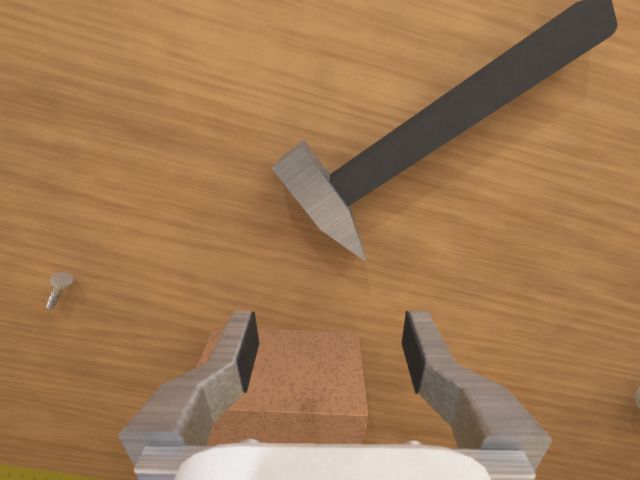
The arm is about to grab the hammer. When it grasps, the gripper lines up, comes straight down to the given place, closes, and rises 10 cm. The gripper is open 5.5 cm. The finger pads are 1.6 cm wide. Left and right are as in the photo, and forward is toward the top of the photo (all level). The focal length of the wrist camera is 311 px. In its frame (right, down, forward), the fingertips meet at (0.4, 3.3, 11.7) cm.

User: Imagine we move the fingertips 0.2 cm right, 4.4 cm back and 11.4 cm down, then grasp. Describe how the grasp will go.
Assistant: The fingers miss it, and close on air.

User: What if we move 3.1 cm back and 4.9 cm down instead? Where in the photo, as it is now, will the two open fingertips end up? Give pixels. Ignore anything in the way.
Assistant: (279, 307) and (377, 307)

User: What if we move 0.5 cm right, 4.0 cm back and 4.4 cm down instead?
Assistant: (288, 324) and (386, 324)
